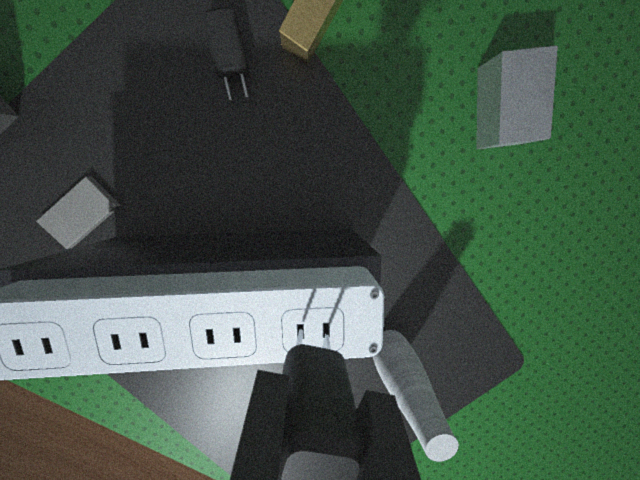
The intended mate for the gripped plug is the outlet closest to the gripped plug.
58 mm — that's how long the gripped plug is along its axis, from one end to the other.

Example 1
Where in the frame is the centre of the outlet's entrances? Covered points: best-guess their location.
[313, 330]

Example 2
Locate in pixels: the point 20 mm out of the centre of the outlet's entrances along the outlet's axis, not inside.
[315, 357]

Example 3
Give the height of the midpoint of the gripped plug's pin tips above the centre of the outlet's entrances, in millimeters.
4.9 mm

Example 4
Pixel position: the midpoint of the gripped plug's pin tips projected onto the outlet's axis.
[313, 336]

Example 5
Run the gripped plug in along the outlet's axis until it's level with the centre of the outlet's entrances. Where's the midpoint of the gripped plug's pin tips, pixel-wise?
[312, 331]

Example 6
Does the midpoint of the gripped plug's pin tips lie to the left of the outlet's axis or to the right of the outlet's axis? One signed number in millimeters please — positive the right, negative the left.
-0.6

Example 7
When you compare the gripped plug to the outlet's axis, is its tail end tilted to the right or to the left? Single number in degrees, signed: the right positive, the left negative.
0

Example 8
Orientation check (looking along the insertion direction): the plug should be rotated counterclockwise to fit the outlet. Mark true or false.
True

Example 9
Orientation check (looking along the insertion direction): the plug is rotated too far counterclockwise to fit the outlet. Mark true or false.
False

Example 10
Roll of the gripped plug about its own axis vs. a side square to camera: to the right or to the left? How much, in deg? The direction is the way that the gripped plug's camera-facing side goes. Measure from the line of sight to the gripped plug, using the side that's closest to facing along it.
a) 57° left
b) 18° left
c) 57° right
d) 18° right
d

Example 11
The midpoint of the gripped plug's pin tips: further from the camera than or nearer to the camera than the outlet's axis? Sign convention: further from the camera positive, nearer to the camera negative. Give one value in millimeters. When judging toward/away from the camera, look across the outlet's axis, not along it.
0.4

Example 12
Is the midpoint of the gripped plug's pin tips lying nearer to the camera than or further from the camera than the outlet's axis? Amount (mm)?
further, 0.4 mm
